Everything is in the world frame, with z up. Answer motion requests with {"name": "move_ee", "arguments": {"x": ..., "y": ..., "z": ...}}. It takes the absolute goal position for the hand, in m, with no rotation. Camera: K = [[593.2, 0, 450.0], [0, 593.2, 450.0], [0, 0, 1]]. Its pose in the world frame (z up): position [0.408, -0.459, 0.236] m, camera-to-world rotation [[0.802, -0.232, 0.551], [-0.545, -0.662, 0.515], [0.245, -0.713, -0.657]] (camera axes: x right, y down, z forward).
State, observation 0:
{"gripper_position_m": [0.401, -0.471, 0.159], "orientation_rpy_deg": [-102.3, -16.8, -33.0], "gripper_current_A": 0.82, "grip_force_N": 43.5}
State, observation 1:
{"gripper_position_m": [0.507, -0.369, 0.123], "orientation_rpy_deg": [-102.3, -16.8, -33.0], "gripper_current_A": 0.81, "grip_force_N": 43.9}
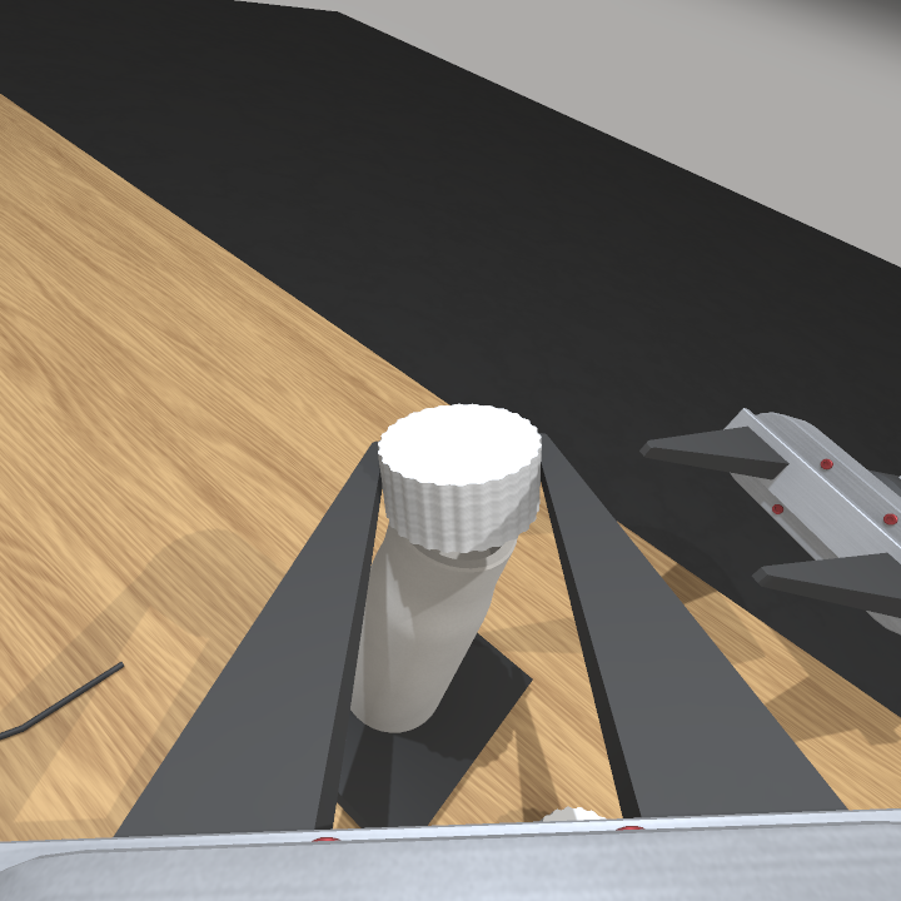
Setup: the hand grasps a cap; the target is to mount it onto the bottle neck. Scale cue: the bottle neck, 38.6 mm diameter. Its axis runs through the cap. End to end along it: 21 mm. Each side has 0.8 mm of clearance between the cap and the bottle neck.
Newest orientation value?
[-102.3, -16.8, -33.0]
